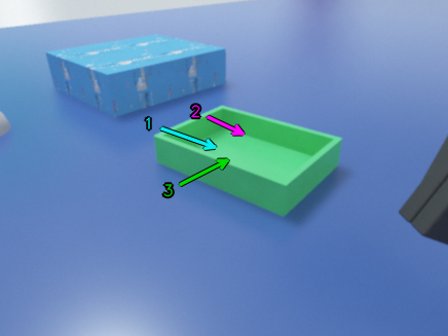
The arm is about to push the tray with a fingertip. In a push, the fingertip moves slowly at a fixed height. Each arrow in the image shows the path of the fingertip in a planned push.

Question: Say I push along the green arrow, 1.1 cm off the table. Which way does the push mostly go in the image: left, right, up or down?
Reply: right

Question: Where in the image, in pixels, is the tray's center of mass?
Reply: [246, 155]

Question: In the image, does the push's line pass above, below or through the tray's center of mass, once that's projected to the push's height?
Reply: Through it

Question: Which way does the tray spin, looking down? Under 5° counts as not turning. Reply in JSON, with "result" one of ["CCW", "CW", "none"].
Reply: {"result": "none"}
